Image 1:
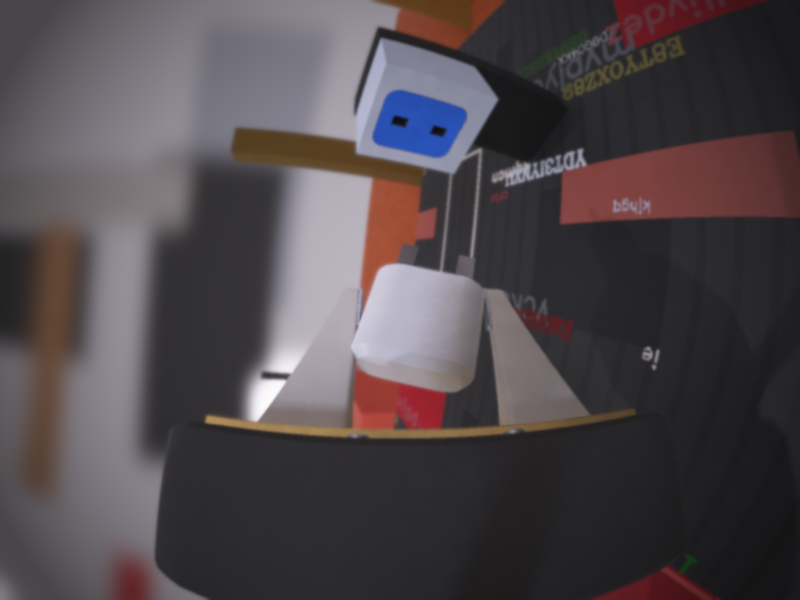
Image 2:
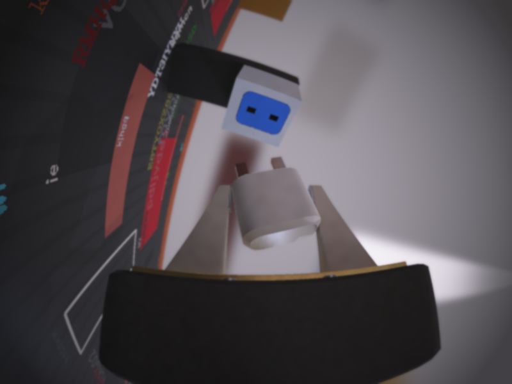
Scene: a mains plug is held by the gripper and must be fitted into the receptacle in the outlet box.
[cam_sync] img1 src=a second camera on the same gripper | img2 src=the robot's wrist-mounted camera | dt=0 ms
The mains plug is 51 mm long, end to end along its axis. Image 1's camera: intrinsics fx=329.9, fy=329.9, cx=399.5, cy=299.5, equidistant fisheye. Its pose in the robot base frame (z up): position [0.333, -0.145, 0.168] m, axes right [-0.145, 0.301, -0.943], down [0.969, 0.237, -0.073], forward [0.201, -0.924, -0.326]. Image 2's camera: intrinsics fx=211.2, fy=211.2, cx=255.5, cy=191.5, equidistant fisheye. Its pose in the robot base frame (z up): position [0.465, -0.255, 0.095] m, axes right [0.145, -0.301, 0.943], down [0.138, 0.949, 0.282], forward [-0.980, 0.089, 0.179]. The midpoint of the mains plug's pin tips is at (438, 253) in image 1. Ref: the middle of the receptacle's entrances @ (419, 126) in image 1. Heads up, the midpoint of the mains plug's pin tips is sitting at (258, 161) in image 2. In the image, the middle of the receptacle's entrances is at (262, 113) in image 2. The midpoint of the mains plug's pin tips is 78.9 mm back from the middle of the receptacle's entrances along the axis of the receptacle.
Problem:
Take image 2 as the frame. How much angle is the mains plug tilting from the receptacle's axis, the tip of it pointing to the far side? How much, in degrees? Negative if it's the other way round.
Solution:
-3
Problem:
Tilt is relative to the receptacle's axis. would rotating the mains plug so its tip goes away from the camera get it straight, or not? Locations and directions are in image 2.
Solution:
yes
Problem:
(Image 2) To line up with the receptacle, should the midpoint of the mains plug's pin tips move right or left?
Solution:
Left
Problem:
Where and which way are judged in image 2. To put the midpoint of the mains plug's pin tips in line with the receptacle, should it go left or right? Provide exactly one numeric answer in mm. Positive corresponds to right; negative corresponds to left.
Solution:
-2
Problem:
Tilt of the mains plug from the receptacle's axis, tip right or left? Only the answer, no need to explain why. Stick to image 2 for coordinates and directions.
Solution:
Left
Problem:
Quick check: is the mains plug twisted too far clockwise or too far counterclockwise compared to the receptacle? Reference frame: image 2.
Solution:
counterclockwise
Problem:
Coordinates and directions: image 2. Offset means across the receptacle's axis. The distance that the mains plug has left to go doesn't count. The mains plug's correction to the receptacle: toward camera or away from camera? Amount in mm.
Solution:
Away from camera, 9 mm.
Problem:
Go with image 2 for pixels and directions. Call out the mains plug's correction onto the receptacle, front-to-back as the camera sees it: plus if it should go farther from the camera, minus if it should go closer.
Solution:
+9 mm
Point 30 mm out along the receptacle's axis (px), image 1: (428, 159)
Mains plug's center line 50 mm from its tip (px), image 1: (410, 373)
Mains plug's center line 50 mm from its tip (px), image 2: (284, 236)
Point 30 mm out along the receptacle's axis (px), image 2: (259, 130)
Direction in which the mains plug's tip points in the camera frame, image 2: [-0.24, -0.78, 0.58]
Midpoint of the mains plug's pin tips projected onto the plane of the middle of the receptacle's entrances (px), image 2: (266, 106)
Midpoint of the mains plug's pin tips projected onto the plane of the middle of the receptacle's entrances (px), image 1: (413, 138)
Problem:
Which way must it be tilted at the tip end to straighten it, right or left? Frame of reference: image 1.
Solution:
left
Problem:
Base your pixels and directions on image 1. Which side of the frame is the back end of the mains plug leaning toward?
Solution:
Left
